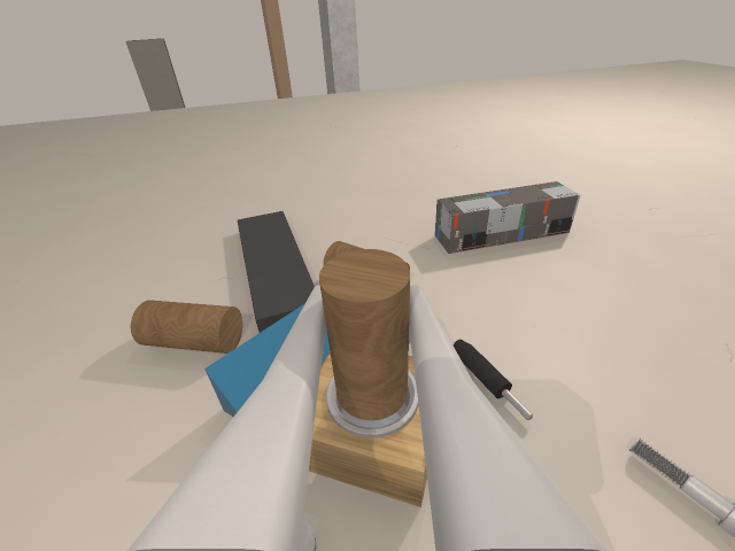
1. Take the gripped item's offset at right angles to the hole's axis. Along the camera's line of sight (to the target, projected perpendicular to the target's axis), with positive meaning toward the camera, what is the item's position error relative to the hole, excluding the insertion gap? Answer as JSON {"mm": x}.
{"mm": 9.5}
